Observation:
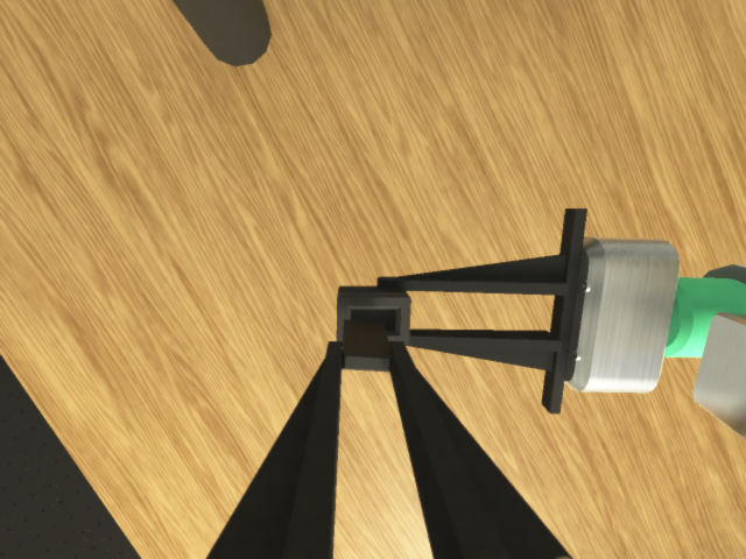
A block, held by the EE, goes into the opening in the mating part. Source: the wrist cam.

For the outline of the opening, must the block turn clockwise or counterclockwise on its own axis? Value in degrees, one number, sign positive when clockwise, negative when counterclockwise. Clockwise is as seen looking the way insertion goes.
-4
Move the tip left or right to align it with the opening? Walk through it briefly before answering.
Tip at [362, 326], opening at [373, 321]
Gap along the axis ≈ 5.8 mm
Pushed straight in, it lands at [362, 322]
Its miss has a component of 11.5 px left
Scale that way ≈ 2.21 px/mm
Offset = 11.5 / 2.21 = 5.2 mm
So: Right
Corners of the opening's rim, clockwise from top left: [350, 310], [397, 310], [396, 331], [350, 331]
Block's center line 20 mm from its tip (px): [364, 343]
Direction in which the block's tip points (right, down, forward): [-0.07, -0.19, 0.98]
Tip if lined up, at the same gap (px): [374, 325]
